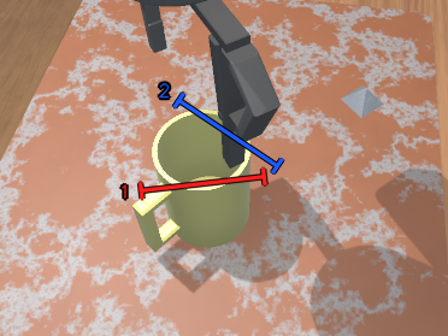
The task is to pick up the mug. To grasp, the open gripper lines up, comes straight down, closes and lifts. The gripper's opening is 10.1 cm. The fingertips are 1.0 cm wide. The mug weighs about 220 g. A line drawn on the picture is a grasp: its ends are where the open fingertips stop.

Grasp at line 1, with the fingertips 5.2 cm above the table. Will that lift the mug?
Yes.
